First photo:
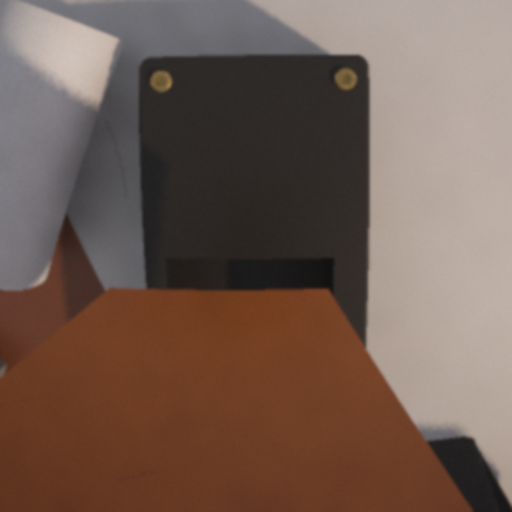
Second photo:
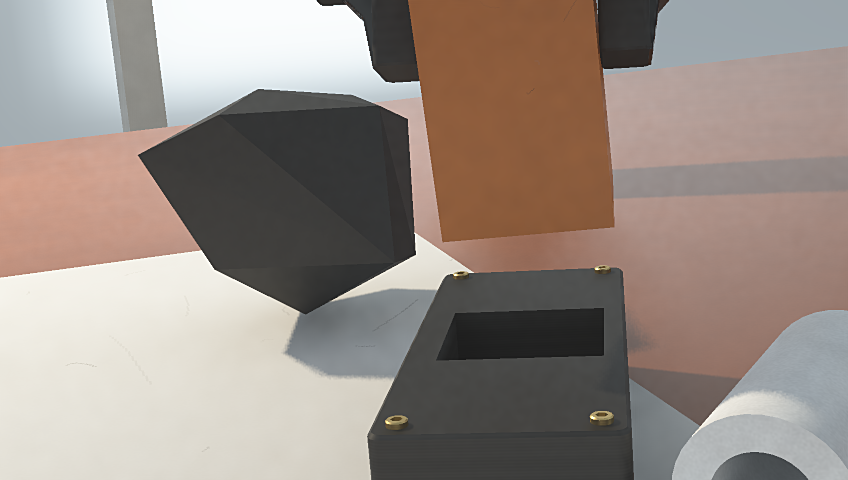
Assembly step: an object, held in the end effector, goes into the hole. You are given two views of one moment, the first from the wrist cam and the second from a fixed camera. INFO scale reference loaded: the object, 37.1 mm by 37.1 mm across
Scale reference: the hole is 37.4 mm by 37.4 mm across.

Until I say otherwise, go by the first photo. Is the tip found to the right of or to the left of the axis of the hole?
left

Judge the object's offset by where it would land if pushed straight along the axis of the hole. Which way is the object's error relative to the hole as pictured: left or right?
Left

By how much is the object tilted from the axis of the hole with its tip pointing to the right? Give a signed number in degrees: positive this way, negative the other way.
-1

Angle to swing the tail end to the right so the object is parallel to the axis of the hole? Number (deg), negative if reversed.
-1

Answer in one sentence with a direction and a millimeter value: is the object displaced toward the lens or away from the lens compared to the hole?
It is displaced 2.3 mm toward the lens.

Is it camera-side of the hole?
Yes.

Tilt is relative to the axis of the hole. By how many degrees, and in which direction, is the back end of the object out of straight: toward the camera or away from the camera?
7°, toward the camera
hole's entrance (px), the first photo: (251, 335)
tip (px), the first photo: (220, 390)
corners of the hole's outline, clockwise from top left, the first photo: (165, 257), (334, 257), (331, 402), (176, 401)
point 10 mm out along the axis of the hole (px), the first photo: (248, 354)
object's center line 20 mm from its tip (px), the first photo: (213, 445)
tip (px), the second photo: (531, 207)
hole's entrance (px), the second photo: (524, 332)
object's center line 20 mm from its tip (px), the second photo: (522, 123)
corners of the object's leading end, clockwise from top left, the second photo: (460, 191), (612, 176), (614, 227), (442, 242)
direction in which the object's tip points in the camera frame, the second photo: [0.14, 0.94, 0.32]
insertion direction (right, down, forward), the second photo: [0.08, 0.97, 0.22]
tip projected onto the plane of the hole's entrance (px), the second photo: (539, 336)
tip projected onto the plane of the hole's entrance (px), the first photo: (234, 324)
